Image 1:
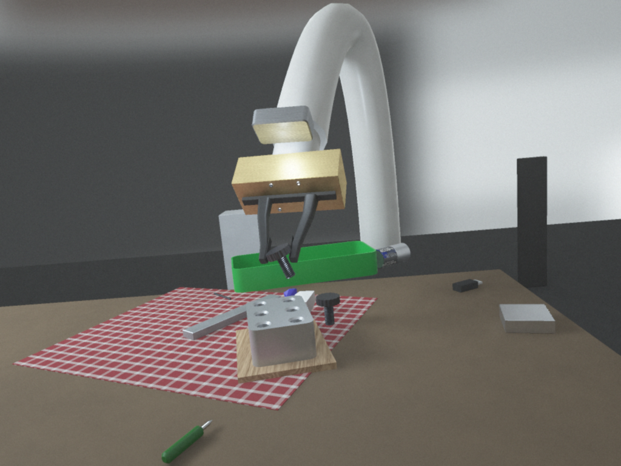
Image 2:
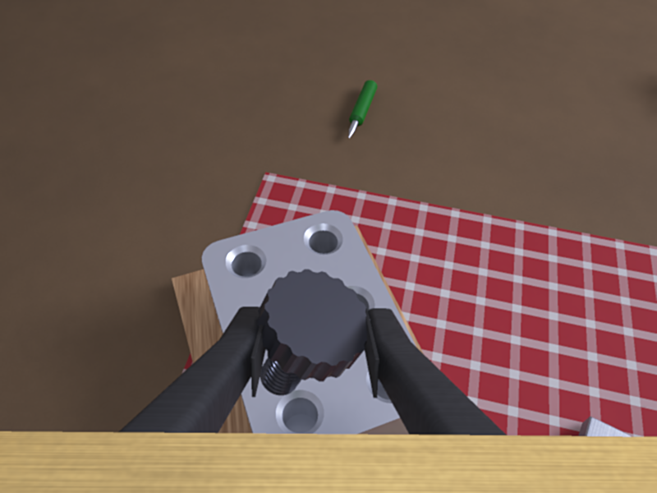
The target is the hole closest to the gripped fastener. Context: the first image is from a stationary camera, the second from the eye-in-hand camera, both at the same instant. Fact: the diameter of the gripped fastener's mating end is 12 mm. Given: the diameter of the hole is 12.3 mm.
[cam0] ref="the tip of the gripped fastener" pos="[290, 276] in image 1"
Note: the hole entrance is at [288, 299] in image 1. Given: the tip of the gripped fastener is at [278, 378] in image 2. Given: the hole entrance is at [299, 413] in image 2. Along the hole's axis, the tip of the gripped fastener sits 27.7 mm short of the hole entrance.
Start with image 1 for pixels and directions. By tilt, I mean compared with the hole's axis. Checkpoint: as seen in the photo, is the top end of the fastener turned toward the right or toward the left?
left
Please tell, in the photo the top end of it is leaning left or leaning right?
left
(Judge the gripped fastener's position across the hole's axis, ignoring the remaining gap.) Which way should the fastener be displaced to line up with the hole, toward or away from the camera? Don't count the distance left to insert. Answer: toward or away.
away
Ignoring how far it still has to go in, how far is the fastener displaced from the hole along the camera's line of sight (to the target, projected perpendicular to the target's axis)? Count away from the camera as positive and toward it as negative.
-2 mm
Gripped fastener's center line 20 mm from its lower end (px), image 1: [282, 260]
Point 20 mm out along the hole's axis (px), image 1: [286, 282]
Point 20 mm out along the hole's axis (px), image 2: [298, 390]
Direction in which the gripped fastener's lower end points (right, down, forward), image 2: [-0.36, 0.63, 0.69]
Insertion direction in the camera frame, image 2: [-0.03, 0.59, 0.81]
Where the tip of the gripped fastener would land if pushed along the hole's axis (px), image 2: [282, 410]
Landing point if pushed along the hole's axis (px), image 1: [293, 299]
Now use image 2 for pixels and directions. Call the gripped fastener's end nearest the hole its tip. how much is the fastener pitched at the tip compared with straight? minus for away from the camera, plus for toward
+4°
